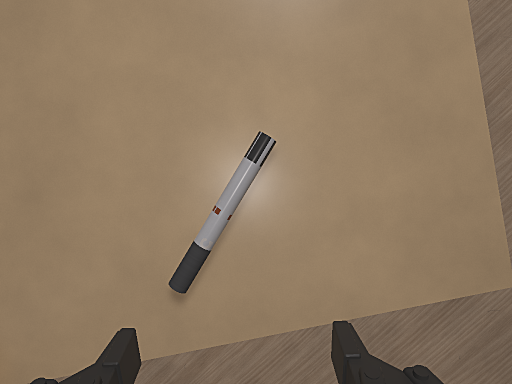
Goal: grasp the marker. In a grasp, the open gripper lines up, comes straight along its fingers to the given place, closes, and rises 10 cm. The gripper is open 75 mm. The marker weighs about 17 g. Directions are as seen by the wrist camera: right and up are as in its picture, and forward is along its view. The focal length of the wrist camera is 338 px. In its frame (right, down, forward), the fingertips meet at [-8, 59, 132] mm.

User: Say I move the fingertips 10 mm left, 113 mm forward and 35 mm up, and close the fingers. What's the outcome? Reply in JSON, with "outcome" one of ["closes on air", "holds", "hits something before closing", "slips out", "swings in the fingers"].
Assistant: {"outcome": "closes on air"}

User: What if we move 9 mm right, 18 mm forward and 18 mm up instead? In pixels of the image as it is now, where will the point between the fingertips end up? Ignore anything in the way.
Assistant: [257, 283]

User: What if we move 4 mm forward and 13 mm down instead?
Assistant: [235, 370]

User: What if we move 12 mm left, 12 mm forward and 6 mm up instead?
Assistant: [209, 316]

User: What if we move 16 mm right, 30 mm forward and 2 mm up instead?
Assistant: [272, 310]

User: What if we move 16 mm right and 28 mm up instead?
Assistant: [276, 270]

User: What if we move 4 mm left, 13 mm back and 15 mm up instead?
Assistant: [220, 317]

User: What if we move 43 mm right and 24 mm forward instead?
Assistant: [330, 319]
